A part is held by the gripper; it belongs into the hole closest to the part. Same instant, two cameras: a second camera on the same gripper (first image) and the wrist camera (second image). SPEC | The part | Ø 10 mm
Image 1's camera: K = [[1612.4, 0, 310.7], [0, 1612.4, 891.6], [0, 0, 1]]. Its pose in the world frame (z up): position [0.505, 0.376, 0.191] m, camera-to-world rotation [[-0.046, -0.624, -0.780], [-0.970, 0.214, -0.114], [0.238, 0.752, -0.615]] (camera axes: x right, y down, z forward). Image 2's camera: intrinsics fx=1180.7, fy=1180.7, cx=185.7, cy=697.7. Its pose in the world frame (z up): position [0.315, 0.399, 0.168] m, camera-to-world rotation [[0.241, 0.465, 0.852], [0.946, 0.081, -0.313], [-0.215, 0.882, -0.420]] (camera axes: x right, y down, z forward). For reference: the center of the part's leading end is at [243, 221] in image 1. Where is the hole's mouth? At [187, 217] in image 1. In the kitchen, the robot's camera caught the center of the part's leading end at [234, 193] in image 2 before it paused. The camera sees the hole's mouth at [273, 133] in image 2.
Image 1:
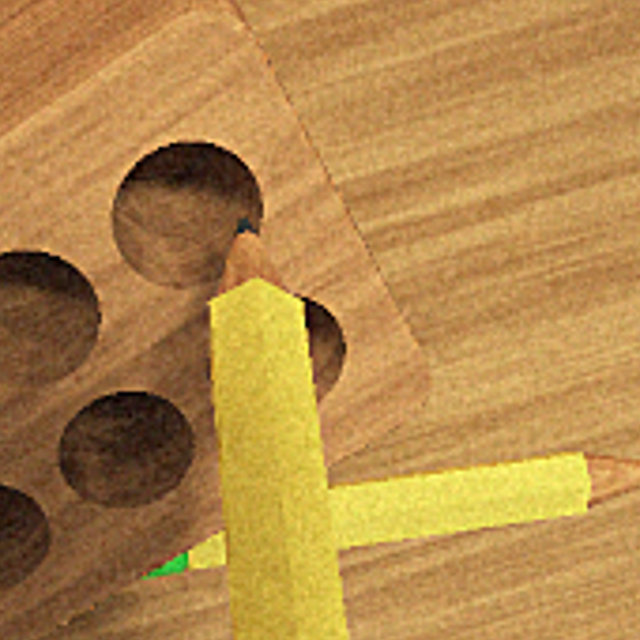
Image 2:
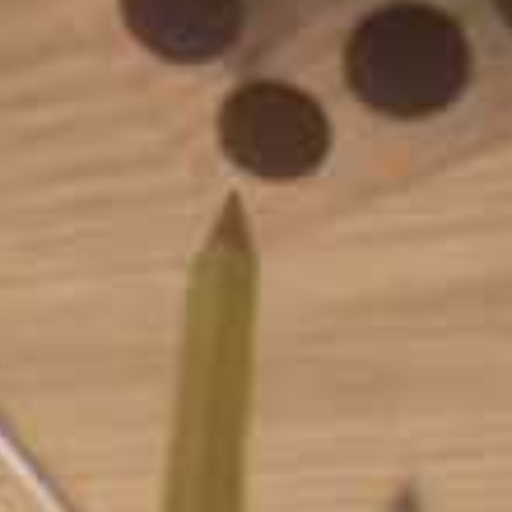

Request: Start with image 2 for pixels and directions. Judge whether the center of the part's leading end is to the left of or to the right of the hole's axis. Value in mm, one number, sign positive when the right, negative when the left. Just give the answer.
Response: -2.9
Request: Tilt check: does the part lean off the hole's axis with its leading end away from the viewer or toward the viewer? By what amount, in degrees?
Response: Away, 7°
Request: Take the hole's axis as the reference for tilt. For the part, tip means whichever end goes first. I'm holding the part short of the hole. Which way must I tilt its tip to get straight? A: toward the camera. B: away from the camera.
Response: A
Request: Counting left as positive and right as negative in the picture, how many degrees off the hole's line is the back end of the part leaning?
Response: -7°
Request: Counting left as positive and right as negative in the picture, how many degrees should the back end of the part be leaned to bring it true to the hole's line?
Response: 7°
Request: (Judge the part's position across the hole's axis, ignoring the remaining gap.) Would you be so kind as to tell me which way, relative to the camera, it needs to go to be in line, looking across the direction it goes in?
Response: Toward the camera
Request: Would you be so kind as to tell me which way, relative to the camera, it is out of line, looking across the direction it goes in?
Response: Away from the camera
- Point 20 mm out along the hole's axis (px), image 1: [227, 319]
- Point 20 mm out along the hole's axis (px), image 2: [244, 239]
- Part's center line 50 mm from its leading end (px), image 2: [208, 469]
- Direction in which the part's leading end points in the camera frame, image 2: [0.08, -0.85, 0.52]
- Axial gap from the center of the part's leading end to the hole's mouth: 7.8 mm
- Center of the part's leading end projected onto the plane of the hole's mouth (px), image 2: [245, 153]
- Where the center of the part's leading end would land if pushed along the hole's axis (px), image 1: [227, 183]
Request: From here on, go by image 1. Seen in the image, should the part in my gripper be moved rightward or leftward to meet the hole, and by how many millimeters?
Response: Leftward, 5.1 mm
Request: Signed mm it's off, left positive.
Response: -5.1 mm
